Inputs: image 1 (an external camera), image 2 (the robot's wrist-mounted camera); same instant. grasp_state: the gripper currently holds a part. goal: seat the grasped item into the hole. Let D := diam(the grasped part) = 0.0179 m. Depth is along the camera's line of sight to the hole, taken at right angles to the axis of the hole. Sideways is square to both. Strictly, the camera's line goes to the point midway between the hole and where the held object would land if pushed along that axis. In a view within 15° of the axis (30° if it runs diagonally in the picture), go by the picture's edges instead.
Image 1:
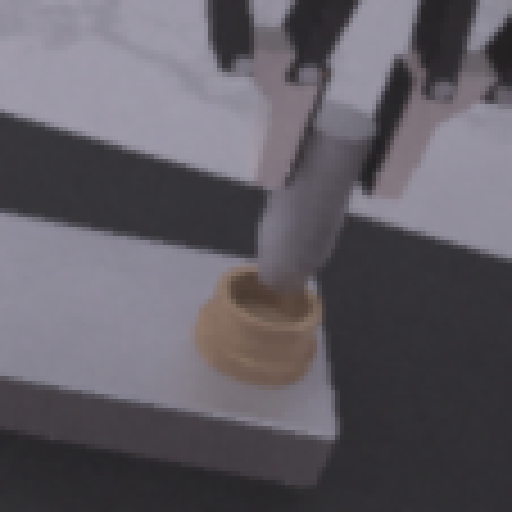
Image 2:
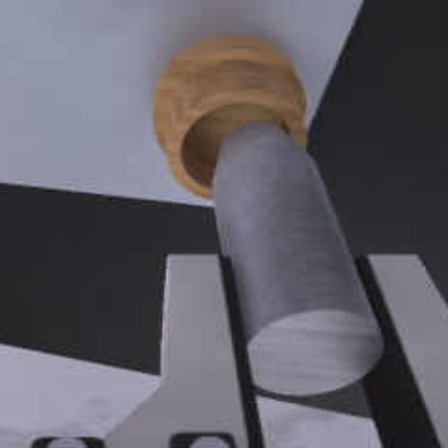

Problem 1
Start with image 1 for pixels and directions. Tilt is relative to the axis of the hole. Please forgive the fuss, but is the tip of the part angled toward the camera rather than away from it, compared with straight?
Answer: Yes
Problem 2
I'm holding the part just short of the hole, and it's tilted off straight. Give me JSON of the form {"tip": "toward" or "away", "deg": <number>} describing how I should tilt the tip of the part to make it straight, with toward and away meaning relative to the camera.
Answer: {"tip": "away", "deg": 2}
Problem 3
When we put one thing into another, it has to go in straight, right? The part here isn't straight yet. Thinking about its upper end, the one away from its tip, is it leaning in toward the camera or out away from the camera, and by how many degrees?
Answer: Out away from the camera, 2 degrees.
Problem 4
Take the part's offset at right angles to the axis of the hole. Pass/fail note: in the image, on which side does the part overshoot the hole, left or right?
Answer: Right
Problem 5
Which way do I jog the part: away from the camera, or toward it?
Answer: toward
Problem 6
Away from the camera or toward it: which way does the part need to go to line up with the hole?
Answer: toward
